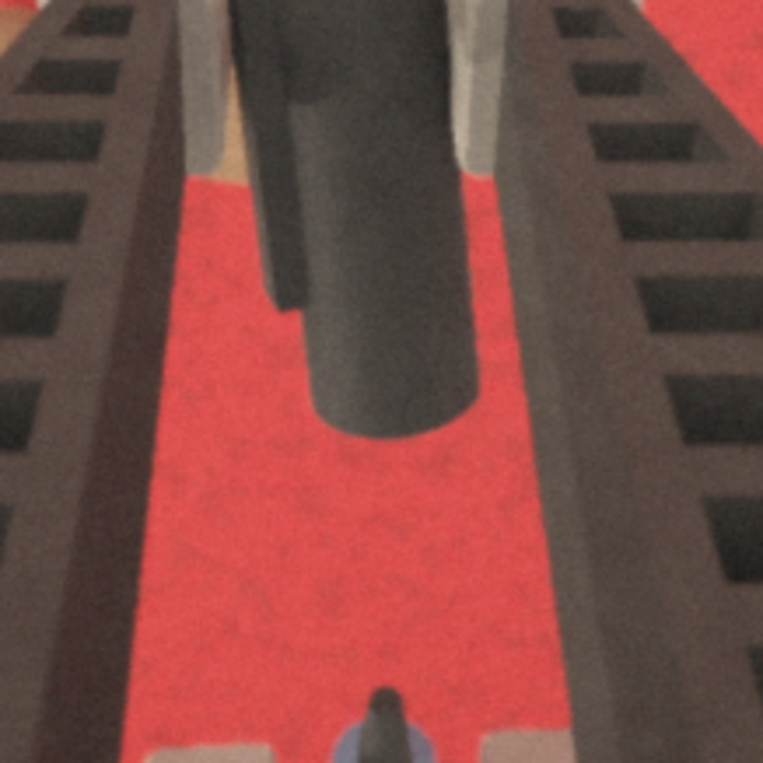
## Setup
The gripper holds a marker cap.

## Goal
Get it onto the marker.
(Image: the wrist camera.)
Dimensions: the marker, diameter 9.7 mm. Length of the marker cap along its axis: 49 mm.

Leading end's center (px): (395, 393)
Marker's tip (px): (385, 700)
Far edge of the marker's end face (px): (386, 684)
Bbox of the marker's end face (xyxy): [367, 684, 404, 716]
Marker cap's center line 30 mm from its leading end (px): (356, 26)
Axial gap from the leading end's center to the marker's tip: 25 mm
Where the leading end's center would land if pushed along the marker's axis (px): (388, 619)
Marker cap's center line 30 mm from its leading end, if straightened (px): (407, 57)
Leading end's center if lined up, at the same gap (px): (393, 468)

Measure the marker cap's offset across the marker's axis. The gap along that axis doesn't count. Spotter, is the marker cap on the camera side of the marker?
No

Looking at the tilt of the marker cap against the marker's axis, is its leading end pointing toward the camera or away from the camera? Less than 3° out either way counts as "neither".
Toward

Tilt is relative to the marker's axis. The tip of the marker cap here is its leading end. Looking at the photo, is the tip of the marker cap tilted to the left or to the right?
To the right.

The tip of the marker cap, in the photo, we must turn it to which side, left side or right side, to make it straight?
left
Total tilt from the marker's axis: 13.3°
